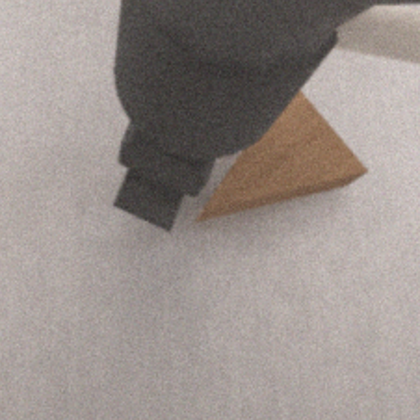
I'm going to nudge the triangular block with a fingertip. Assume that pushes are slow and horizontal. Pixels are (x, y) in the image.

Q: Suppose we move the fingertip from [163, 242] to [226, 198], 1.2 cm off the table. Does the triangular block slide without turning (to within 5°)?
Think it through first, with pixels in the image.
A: In the image, it goes mostly right.
The center of mass is at [280, 159].
The push's line passes through the center of mass.
Pushing right, through the center of mass, slides it with almost no turn.
Answer: Yes
